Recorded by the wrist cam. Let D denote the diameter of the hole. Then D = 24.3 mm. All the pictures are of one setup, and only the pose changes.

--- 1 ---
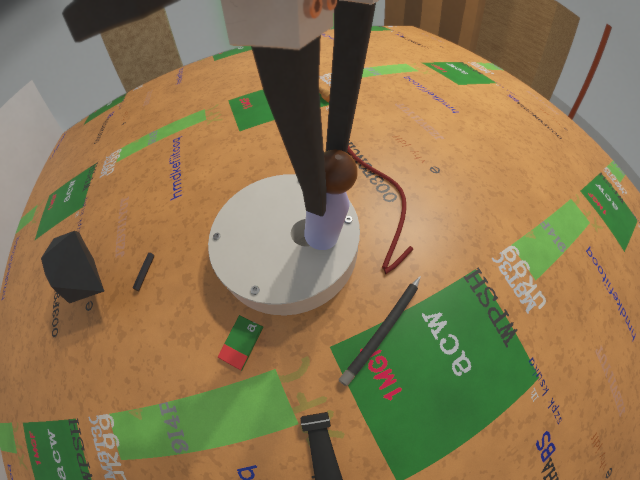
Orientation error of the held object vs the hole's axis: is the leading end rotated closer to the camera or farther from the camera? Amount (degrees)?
8 deg farther
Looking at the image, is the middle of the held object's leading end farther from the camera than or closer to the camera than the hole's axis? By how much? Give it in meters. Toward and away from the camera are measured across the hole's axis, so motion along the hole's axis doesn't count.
0.0072 m closer
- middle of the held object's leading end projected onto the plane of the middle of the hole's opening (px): (321, 238)
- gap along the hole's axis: 0.0052 m

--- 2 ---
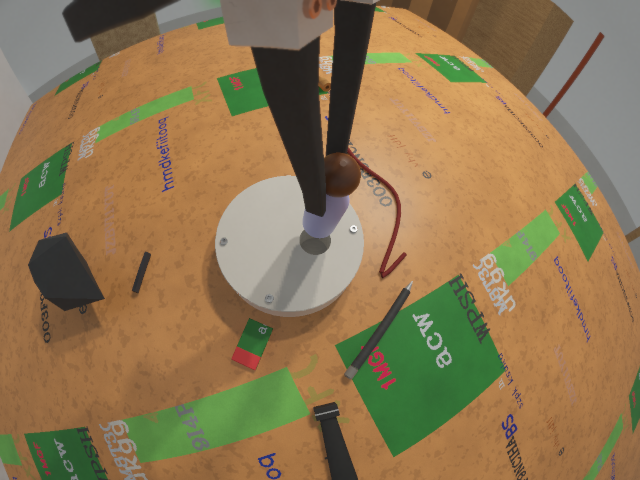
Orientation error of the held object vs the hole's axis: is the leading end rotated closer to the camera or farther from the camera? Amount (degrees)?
9 deg farther
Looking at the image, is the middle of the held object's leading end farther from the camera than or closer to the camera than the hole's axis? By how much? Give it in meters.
0.0057 m farther
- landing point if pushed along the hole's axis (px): (317, 233)
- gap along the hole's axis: 0.0185 m

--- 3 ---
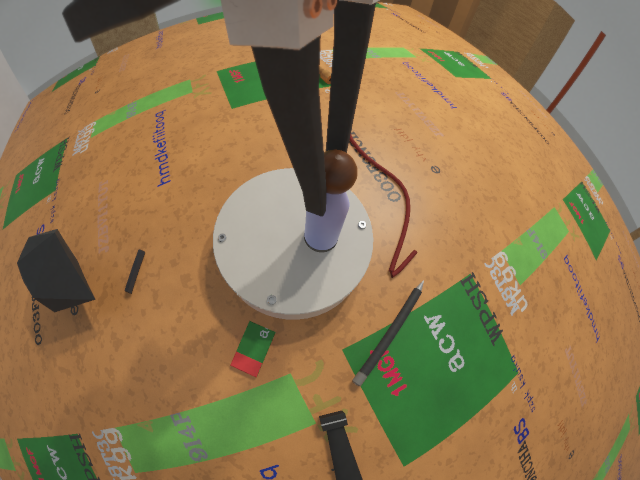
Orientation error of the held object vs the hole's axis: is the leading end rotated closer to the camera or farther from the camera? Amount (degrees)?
0 deg
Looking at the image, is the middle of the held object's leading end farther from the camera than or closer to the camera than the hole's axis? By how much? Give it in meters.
0.0000 m
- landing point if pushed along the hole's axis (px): (321, 236)
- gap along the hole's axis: 0.0030 m

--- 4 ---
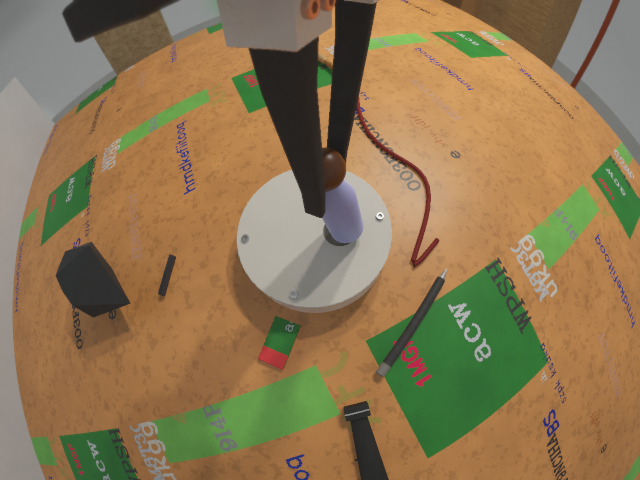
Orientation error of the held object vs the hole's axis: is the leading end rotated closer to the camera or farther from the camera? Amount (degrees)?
2 deg farther
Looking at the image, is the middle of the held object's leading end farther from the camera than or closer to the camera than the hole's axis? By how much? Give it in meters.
0.0005 m closer
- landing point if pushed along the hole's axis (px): (346, 231)
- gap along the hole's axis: 0.0064 m

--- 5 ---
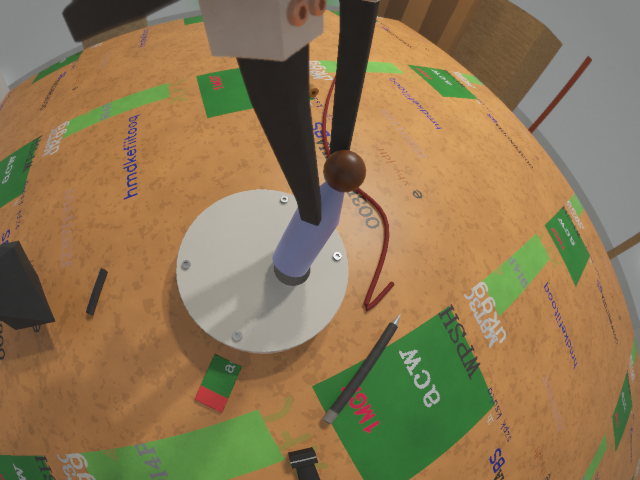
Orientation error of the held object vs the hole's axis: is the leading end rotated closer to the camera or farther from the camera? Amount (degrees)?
27 deg closer
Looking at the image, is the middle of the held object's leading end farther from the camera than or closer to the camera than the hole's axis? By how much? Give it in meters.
0.0001 m farther
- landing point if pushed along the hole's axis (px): (288, 266)
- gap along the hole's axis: 0.0074 m

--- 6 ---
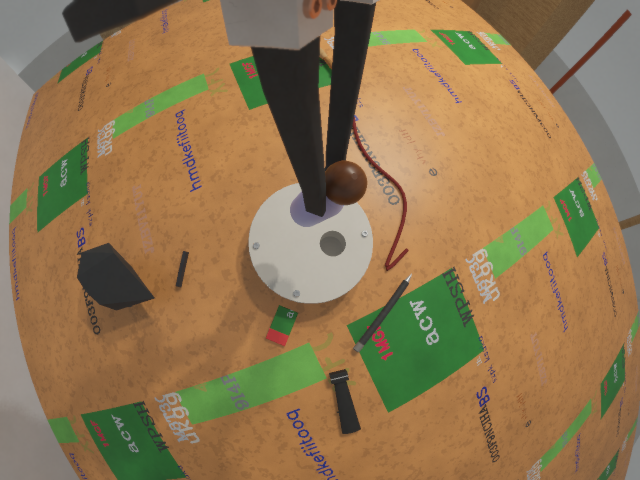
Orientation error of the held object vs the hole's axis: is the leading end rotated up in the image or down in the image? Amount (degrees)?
7 deg up
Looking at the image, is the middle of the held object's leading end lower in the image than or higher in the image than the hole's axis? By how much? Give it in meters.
0.0114 m higher
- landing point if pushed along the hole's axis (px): (305, 231)
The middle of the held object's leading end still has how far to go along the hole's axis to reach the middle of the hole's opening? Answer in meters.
Hard to tell when looking along the axis: probably 0.0370 to 0.0620 m. A look from the side would help.

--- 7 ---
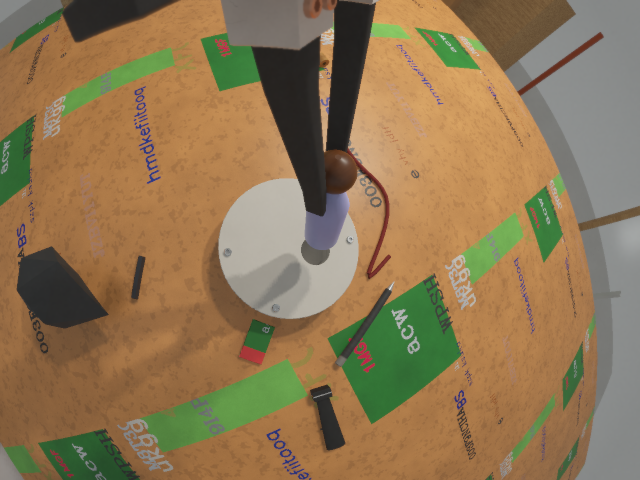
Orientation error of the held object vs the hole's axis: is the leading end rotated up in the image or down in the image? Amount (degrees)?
14 deg down
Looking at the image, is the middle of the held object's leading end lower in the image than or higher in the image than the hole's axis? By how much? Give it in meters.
0.0061 m higher
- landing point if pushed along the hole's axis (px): (310, 242)
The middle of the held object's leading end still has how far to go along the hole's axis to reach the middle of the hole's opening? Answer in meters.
Hard to tell from this far: probably 0.0140 to 0.0370 m. A closer look would settle it.

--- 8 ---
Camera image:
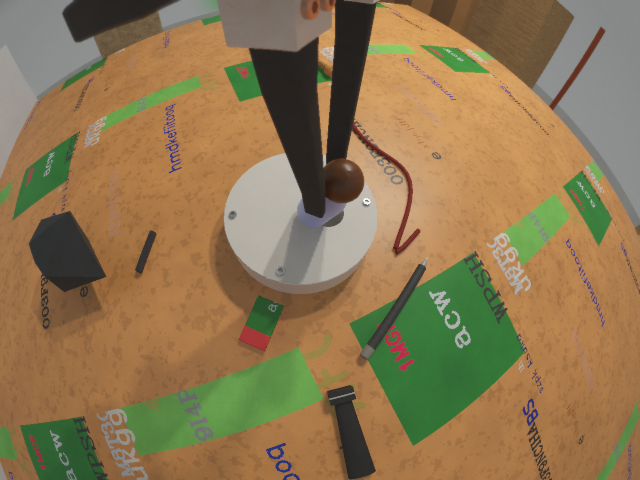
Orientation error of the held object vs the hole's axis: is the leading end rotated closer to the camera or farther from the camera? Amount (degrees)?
18 deg farther
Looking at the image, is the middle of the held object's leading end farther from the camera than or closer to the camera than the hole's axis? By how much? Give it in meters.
0.0033 m closer
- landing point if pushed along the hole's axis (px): (313, 214)
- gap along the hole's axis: 0.0049 m
